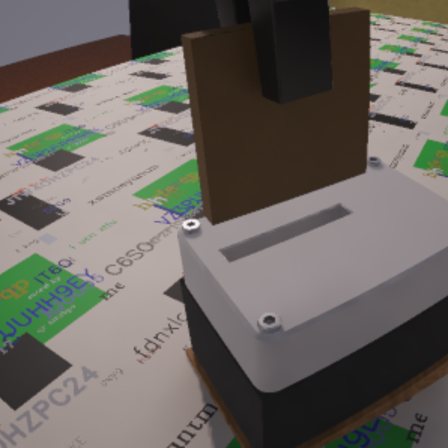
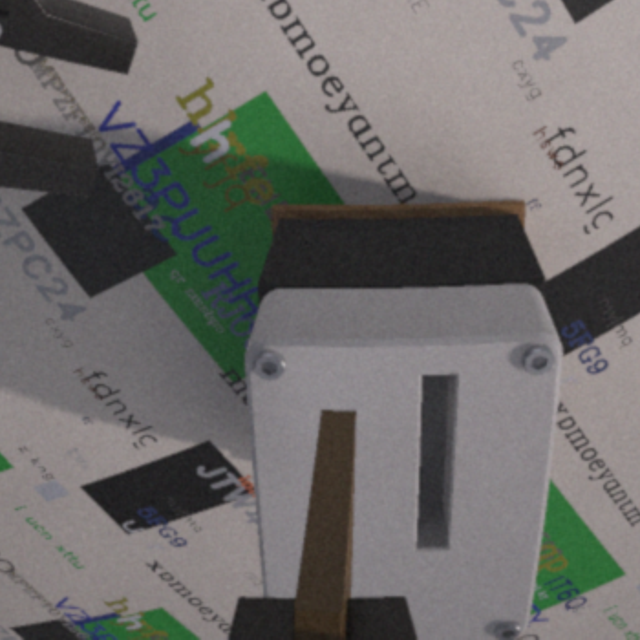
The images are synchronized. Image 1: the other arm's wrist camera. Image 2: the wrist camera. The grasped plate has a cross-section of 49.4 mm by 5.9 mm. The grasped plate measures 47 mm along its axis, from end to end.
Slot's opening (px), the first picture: (289, 230)
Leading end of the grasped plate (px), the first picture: (290, 193)
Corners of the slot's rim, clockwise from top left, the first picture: (220, 250), (340, 203), (352, 212), (229, 261)
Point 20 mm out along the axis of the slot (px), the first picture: (289, 180)
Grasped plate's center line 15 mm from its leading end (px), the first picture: (289, 143)
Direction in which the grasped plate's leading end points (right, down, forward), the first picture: [0.12, 0.87, 0.48]
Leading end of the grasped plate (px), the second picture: (337, 514)
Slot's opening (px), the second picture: (435, 469)
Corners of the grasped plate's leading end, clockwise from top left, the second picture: (321, 409), (356, 410), (351, 601), (320, 600)
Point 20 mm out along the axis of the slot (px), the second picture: (440, 528)
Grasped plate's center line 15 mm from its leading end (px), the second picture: (332, 569)
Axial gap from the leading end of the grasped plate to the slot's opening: 29.2 mm
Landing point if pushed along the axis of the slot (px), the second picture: (344, 427)
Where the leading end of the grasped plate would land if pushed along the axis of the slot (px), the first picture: (290, 274)
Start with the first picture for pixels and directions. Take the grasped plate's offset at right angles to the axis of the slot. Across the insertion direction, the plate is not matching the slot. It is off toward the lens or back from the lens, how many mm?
Toward the lens, 22.9 mm.
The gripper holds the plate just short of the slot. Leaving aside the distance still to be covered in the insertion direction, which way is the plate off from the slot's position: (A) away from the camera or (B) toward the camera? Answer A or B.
B
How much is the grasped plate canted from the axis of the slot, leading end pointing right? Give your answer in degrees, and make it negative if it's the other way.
0
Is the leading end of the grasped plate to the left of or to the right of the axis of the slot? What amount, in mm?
Right, 0.3 mm
